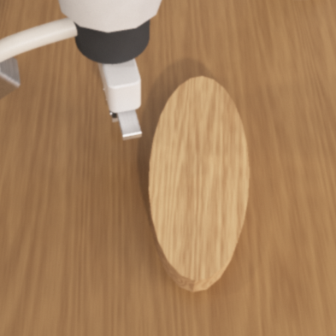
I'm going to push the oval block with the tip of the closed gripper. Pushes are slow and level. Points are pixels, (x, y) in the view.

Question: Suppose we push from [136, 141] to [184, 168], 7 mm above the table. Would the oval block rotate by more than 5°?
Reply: No.
